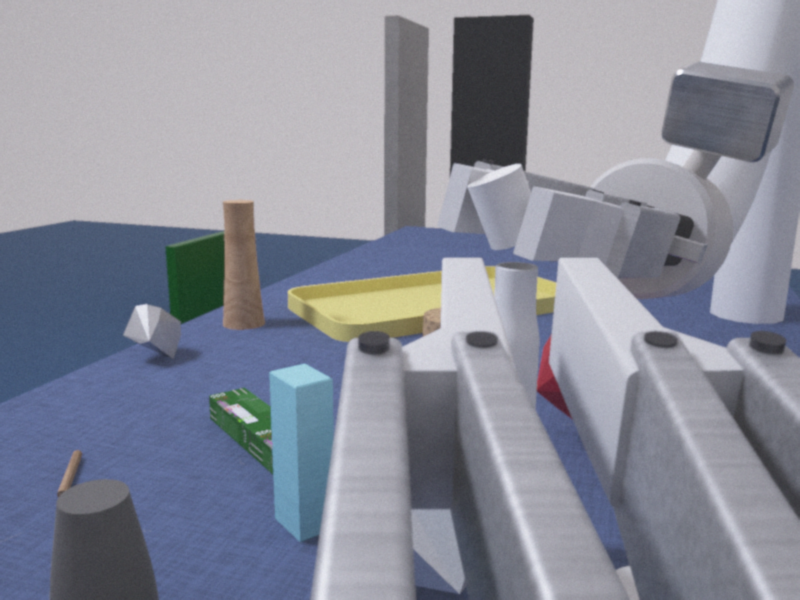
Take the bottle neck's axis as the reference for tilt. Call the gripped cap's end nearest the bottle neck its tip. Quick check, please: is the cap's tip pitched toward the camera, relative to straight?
No

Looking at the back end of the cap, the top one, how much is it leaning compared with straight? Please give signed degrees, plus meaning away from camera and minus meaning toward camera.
-5.0°

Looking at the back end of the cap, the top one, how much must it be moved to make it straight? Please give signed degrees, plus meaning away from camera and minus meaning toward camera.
+5.0°

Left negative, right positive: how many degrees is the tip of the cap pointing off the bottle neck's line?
22.5°

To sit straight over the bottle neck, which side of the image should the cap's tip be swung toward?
Left

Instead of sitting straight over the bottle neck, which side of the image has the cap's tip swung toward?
Right
